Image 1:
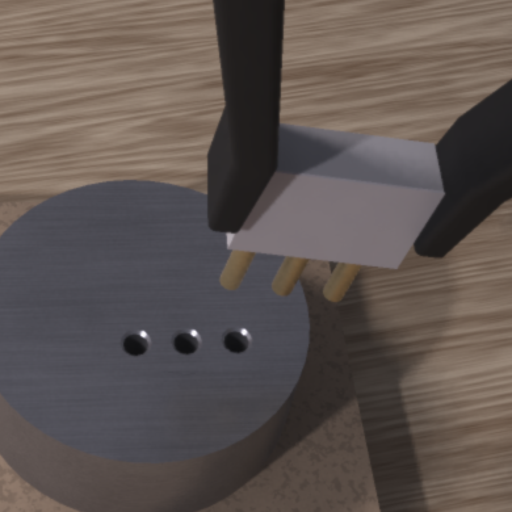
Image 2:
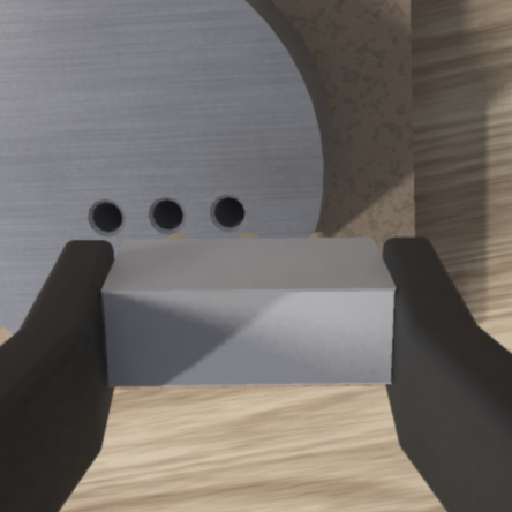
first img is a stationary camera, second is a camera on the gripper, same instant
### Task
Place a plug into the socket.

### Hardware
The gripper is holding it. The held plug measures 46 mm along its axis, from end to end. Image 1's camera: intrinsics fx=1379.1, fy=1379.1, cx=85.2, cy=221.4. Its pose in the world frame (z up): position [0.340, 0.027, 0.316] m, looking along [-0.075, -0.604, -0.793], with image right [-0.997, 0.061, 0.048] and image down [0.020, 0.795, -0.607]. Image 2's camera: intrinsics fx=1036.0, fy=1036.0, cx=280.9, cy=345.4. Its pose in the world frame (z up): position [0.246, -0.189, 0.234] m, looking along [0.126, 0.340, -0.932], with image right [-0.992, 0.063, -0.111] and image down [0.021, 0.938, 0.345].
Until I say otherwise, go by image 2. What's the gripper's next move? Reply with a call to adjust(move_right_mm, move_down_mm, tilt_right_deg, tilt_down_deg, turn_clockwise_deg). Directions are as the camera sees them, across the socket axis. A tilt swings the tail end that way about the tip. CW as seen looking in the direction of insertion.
adjust(-19.0, 0.6, -8, 0, -4)
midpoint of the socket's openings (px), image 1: (186, 341)
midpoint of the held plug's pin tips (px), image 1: (281, 287)
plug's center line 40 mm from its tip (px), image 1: (341, 175)
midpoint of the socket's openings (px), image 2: (167, 215)
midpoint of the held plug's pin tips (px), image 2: (248, 246)
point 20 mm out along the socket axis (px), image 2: (142, 242)
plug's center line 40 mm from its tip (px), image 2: (249, 322)
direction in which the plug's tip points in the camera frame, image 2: [-0.03, -0.35, 0.94]
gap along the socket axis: 22.7 mm
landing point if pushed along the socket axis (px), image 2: (265, 215)
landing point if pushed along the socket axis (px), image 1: (266, 342)
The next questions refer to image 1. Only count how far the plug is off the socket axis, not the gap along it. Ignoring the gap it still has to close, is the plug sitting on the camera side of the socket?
No
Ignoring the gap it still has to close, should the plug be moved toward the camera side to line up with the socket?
Yes
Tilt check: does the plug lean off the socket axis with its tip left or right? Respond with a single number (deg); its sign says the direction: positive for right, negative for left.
-8
